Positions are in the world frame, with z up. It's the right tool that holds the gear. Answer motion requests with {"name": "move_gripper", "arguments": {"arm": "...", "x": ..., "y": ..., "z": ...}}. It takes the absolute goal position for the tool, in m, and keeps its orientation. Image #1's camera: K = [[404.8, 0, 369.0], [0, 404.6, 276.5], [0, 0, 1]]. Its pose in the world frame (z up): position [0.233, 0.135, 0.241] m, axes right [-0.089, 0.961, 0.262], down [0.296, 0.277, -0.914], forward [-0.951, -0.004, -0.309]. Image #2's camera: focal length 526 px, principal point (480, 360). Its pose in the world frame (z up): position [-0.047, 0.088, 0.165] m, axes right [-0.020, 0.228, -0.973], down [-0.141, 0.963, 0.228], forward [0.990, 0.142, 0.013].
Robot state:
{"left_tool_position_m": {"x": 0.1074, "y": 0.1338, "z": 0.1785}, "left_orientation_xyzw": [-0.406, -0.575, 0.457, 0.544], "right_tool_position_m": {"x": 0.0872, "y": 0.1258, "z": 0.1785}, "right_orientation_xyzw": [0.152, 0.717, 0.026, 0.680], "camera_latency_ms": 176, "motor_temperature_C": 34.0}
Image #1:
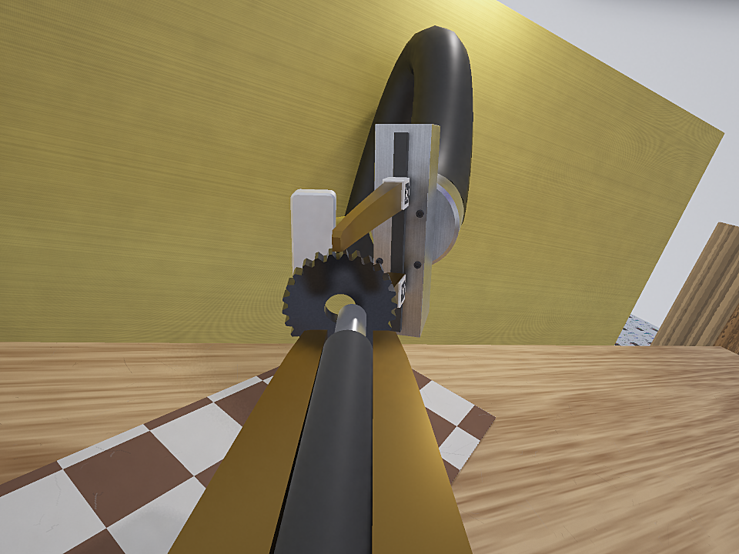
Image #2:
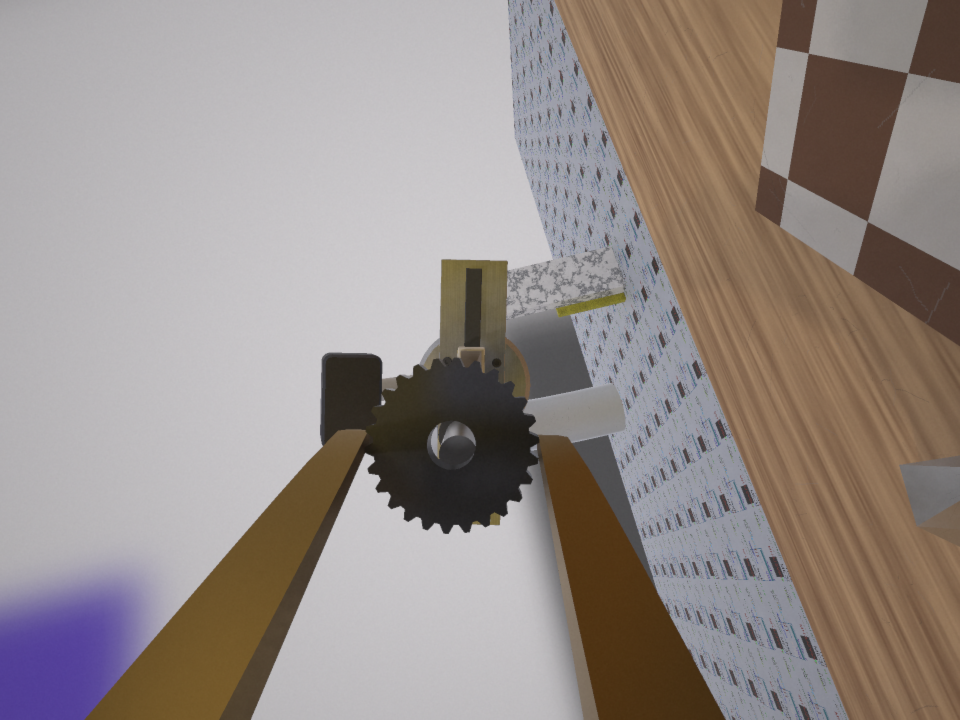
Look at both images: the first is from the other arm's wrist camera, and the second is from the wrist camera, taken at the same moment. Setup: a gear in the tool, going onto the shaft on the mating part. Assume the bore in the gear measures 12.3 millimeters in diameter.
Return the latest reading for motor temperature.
34.0 C
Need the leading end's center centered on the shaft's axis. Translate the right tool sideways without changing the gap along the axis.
{"name": "move_gripper", "arguments": {"arm": "right", "x": 0.0868, "y": 0.1307, "z": 0.1788}}
